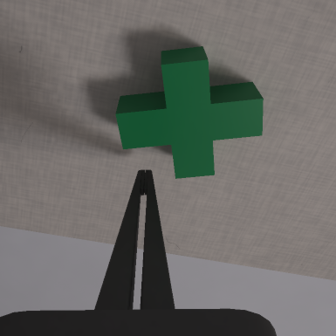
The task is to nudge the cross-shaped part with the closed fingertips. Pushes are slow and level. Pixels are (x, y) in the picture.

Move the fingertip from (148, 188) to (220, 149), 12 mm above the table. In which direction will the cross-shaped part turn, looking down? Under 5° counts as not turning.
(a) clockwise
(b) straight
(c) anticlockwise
c
